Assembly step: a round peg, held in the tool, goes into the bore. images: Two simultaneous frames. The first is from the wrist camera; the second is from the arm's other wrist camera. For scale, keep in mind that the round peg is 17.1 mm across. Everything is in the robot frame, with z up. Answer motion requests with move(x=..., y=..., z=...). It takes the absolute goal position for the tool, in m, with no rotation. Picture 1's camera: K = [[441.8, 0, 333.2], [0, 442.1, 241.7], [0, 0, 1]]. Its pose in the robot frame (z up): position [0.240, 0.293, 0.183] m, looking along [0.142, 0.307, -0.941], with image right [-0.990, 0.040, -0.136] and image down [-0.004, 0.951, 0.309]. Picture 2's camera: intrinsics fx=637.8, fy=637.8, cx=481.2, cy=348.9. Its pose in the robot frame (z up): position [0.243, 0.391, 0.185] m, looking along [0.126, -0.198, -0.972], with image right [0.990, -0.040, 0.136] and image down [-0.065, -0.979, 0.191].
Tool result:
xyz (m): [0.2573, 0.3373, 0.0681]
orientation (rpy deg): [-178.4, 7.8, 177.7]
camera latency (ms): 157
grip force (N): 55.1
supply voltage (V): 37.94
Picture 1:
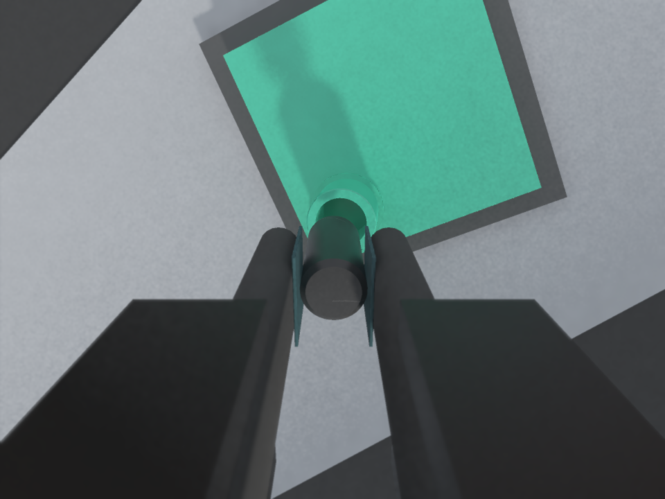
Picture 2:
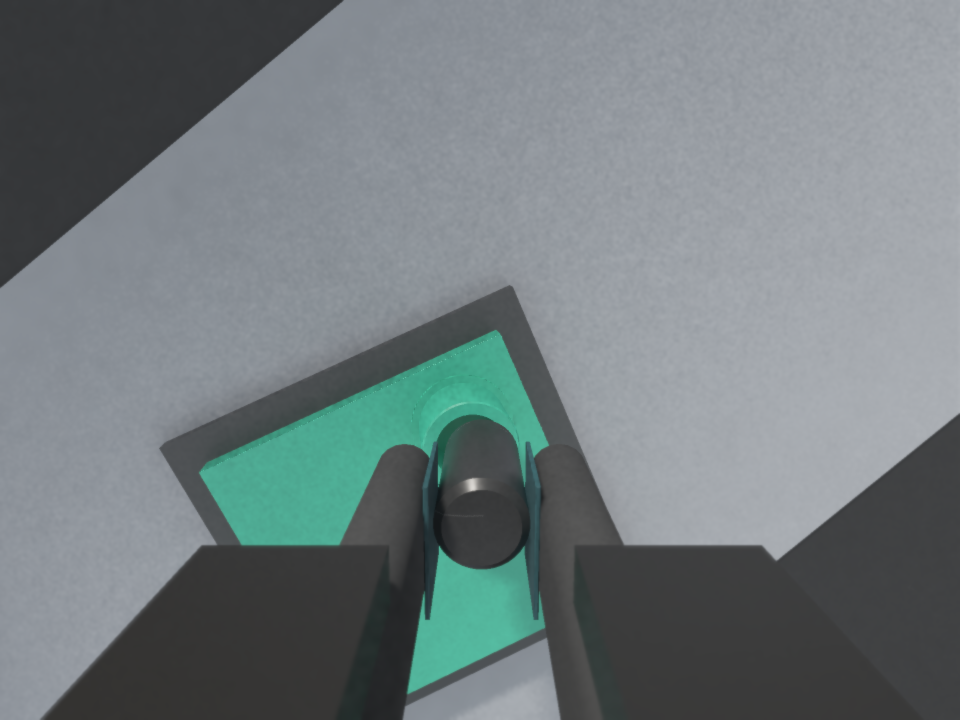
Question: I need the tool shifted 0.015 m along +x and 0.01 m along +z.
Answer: move(x=0.2723, y=0.3373, z=0.0781)
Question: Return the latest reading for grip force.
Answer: 55.1 N
